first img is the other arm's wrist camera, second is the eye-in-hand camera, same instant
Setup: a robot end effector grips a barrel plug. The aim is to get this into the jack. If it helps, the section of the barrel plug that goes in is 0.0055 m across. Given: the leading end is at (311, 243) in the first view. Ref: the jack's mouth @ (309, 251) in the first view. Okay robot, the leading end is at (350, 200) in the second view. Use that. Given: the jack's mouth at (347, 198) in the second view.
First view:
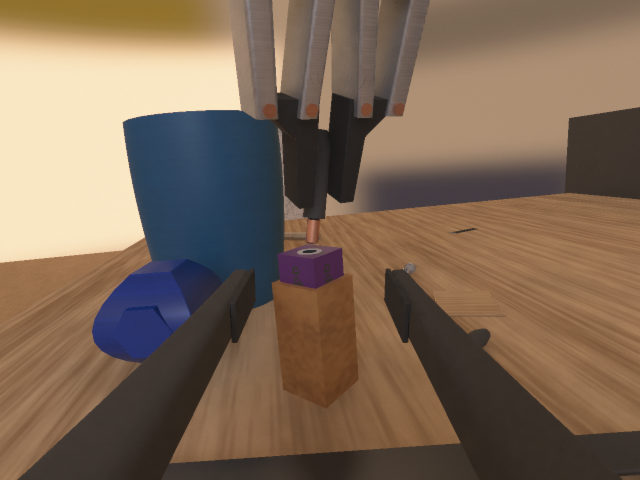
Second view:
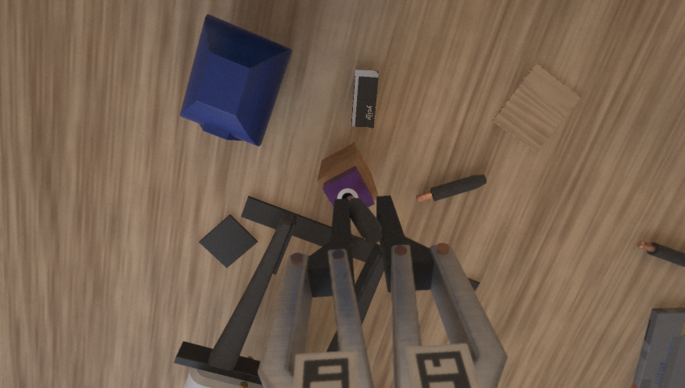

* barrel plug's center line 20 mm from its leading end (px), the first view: (315, 196)
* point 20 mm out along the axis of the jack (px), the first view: (305, 204)
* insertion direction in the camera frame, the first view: [0.08, 0.98, 0.20]
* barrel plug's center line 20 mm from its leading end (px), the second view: (359, 213)
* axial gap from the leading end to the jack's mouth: 3.2 mm
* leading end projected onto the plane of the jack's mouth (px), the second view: (350, 198)
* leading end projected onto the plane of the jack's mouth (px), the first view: (312, 251)

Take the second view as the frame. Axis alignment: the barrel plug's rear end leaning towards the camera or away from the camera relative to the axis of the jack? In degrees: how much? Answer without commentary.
1° towards

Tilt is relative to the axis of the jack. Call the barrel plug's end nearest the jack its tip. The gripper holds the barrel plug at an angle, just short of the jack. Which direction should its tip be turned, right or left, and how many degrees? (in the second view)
Right, 10 degrees

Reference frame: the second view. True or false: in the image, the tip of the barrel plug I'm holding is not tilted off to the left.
False

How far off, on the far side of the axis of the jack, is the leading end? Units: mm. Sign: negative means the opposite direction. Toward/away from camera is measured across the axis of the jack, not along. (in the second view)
0.1

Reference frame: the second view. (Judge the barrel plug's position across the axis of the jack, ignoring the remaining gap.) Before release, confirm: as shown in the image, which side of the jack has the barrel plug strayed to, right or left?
Right

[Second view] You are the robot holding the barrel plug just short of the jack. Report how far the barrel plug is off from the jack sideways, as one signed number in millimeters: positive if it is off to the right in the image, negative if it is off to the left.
+1.3 mm

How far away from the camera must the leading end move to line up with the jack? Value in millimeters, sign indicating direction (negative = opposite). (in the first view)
-0.4
